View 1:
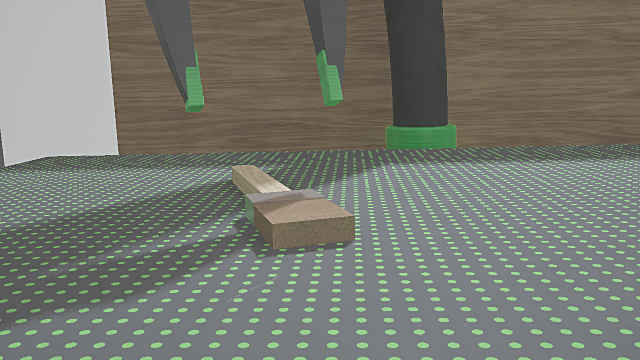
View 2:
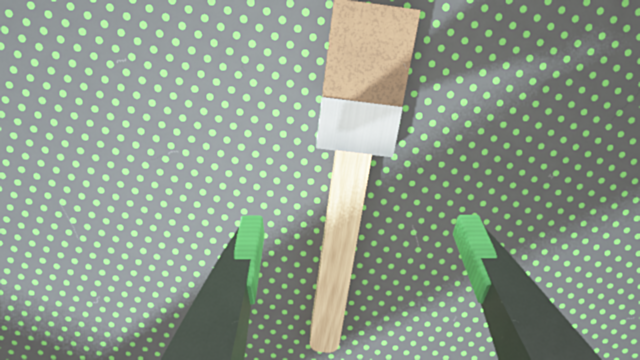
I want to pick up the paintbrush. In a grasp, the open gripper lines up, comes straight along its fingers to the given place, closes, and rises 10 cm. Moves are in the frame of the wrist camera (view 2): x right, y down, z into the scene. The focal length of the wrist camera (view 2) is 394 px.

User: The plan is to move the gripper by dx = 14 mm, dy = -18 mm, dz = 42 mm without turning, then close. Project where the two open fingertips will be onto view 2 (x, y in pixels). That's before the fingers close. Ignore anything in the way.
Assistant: [302, 181] and [454, 181]

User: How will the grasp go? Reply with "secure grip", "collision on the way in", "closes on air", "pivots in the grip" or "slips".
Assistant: closes on air
